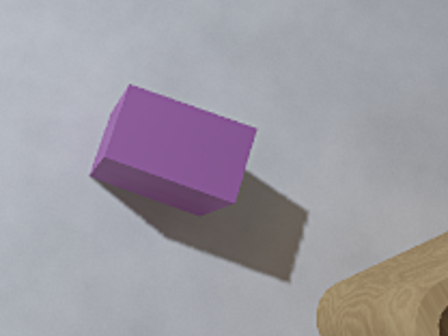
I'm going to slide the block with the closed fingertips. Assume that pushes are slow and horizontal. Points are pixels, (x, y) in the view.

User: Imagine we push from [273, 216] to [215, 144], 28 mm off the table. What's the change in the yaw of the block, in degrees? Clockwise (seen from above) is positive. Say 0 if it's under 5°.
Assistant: -32

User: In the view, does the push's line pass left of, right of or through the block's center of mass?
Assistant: Right of it

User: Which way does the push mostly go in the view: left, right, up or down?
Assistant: up
